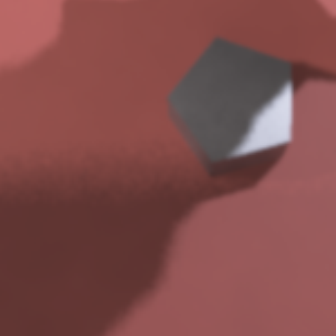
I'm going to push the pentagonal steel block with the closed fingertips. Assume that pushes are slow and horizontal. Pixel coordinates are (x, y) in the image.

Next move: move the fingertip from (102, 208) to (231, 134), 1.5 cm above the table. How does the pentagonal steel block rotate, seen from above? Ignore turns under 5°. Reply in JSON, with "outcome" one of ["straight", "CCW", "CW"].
{"outcome": "CCW"}
